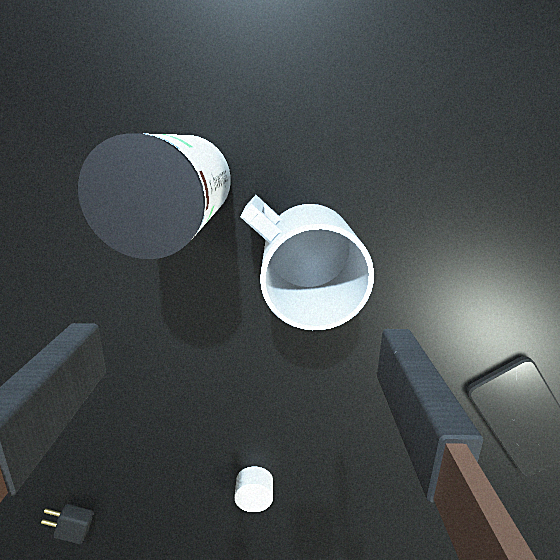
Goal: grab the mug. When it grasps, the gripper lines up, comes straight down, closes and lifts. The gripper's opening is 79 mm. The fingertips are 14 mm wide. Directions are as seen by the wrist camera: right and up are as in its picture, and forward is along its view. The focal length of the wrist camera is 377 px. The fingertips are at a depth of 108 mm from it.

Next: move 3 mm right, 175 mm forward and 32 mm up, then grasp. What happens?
It's held firmly, and lifts cleanly.

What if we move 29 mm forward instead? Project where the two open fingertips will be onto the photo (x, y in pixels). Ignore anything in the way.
[140, 333] and [358, 336]

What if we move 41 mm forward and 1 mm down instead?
[152, 331] and [351, 334]
